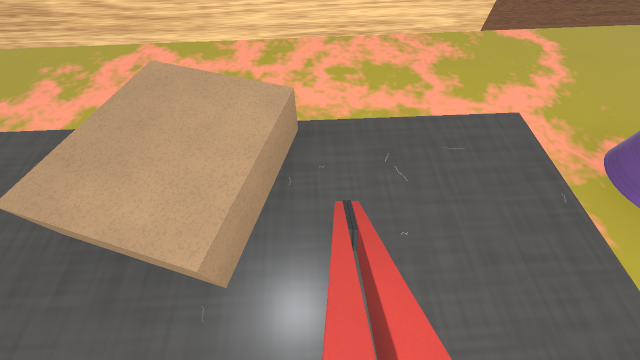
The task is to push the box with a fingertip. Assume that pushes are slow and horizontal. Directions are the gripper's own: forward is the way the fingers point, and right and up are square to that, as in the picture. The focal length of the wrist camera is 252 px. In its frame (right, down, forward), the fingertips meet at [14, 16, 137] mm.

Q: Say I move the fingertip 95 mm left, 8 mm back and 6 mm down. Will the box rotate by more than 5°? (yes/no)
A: yes

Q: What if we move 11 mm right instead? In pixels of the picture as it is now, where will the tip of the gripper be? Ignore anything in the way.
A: [366, 208]

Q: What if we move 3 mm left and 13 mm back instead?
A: [342, 221]

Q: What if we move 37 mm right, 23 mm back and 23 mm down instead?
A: [422, 271]

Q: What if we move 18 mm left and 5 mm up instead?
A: [313, 200]
